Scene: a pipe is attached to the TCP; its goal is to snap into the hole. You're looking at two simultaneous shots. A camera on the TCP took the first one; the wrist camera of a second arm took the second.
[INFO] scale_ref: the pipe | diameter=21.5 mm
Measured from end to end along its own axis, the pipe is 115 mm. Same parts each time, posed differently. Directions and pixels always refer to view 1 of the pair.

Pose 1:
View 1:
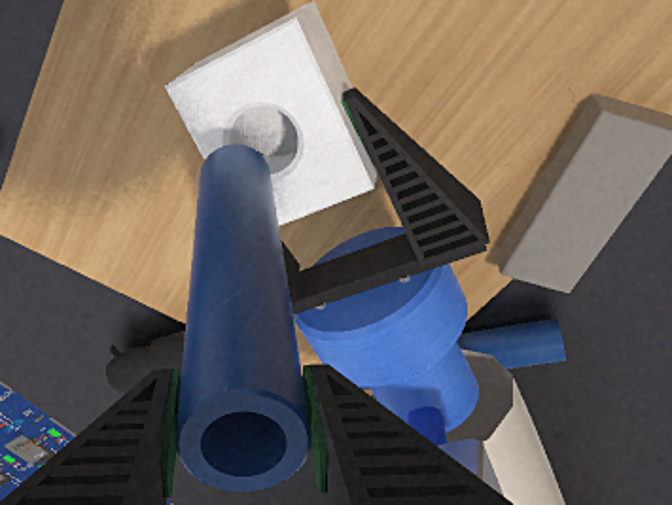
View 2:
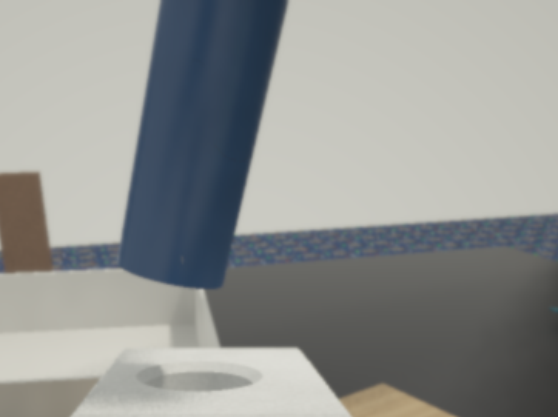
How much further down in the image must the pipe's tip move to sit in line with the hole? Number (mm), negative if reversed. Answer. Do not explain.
-4.5
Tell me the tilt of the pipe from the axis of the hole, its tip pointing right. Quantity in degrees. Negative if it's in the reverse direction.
-14

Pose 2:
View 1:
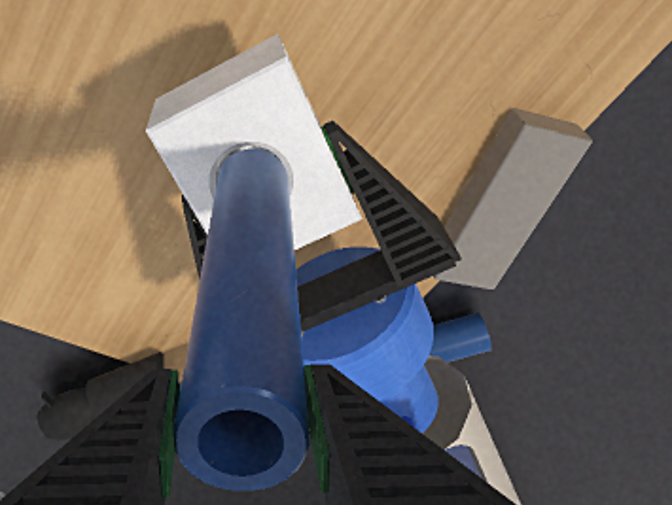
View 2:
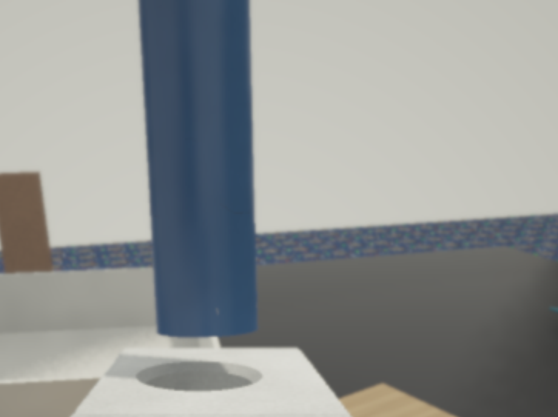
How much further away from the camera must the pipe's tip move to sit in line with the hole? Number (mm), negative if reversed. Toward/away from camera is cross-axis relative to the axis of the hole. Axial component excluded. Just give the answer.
+3.3
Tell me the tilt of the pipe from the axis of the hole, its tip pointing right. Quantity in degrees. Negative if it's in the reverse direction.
+3

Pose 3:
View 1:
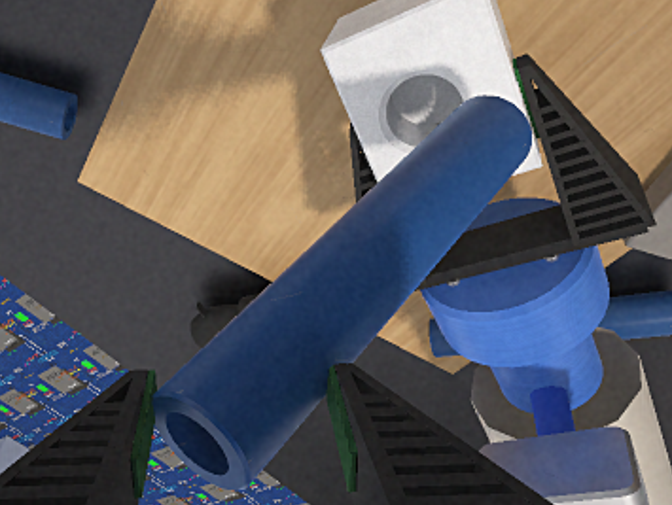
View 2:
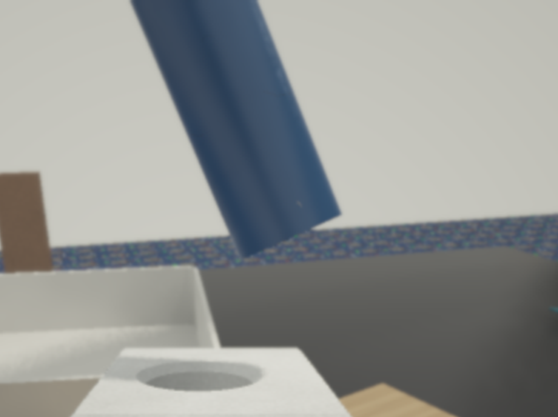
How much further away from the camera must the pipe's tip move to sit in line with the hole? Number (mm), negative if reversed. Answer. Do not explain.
+4.8
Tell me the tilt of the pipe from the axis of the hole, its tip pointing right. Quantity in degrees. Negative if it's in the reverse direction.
+24

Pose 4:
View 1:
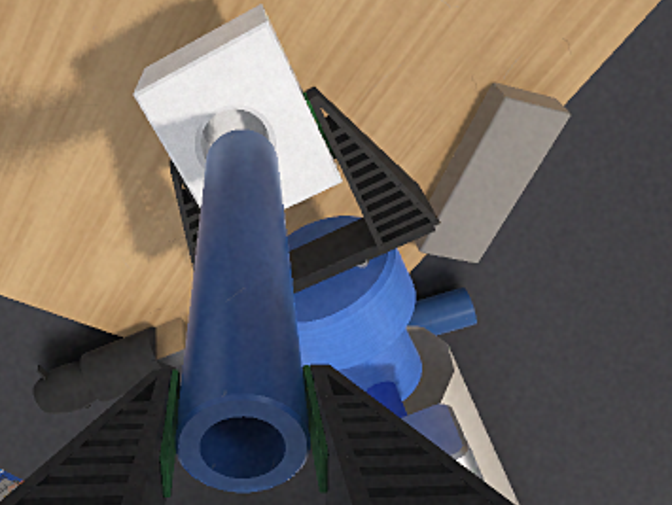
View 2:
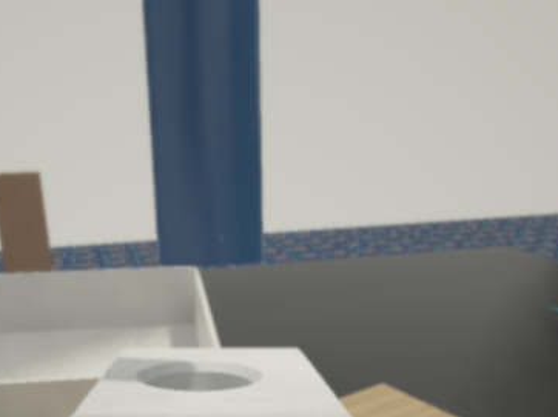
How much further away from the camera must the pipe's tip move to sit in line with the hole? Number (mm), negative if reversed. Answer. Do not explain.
+1.9
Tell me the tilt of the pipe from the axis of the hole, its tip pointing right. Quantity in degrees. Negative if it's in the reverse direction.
+1

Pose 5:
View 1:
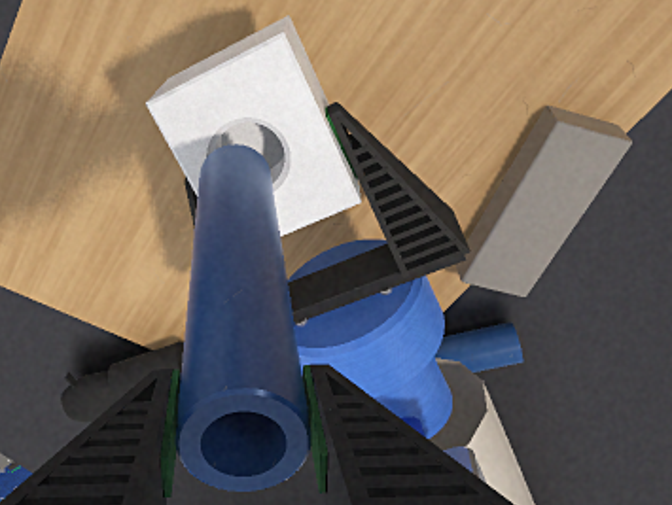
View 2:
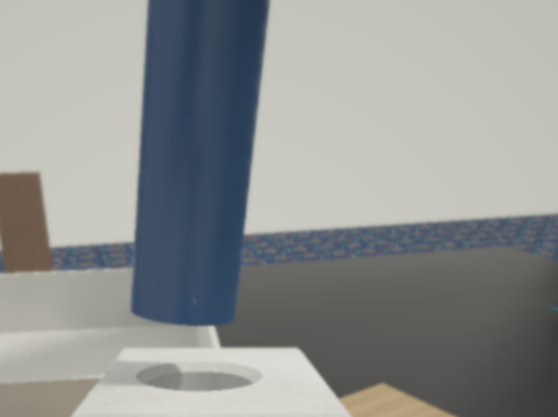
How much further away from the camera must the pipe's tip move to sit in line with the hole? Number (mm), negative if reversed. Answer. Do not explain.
-2.5
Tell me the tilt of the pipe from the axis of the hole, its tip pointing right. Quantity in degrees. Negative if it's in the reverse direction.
-7
